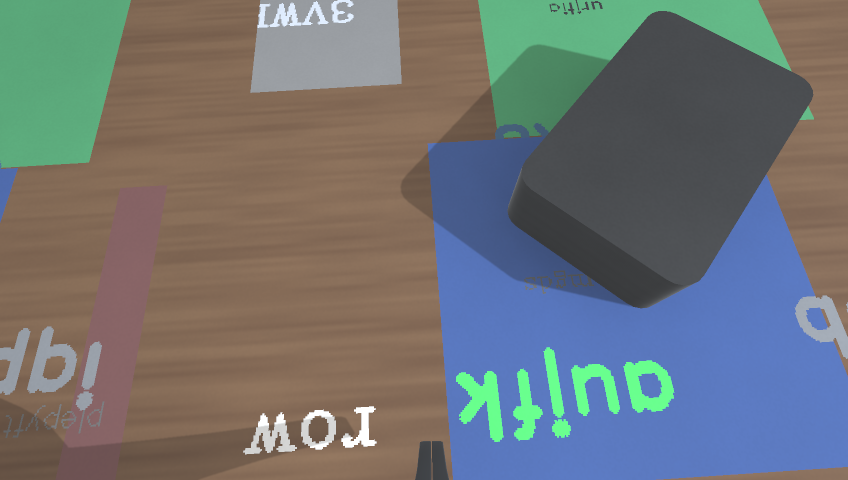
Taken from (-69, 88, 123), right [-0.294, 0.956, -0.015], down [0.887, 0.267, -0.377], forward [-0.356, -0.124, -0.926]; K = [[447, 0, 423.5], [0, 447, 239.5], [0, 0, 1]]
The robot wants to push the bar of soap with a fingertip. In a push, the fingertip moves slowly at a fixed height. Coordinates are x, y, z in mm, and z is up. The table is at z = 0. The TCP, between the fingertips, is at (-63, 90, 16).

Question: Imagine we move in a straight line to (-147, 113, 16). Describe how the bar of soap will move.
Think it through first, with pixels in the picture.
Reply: The push goes from (431, 448) to (599, 159).
In the picture, it goes mostly up.
The center of mass is at (652, 153). Projected to the push's height, it's at (659, 144).
The push's line passes left of the center of mass.
Pushing up, left of the center of mass, turns it clockwise.
Answer: It slides, and turns clockwise by about 10° (seen from above).
